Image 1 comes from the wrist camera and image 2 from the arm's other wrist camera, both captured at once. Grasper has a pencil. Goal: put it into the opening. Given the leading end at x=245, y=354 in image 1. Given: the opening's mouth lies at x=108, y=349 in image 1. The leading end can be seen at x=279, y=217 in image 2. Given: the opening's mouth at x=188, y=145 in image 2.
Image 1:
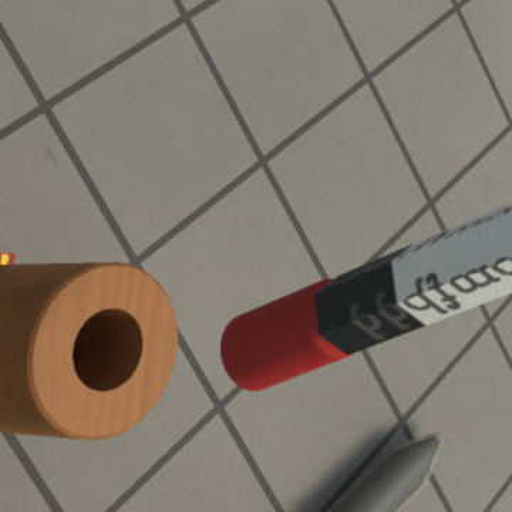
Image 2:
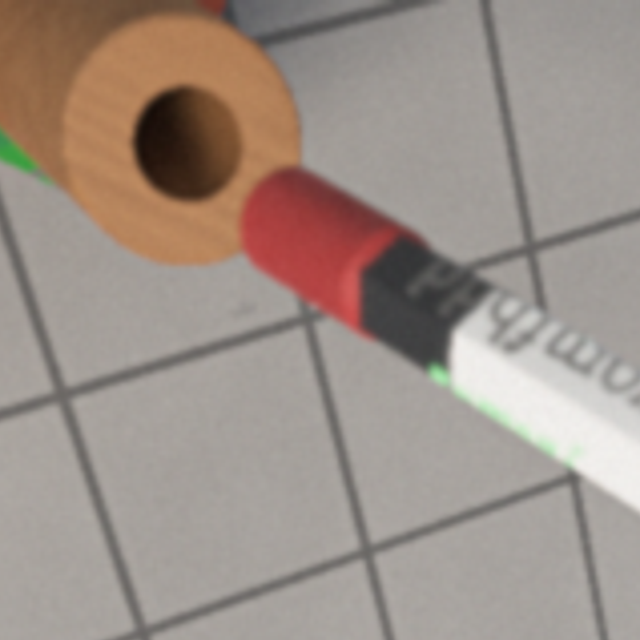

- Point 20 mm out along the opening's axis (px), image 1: x=231, y=353
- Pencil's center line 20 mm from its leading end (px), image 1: x=384, y=298
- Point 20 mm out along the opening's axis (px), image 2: x=270, y=210
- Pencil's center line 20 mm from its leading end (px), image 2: x=451, y=322
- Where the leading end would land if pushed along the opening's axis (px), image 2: x=187, y=144
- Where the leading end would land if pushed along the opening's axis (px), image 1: x=108, y=350
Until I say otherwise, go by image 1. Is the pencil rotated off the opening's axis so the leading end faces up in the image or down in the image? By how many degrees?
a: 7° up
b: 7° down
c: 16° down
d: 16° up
c
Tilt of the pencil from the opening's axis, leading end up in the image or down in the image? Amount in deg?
16° down
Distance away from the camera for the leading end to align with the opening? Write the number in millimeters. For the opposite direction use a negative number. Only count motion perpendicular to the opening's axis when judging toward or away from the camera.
0.0
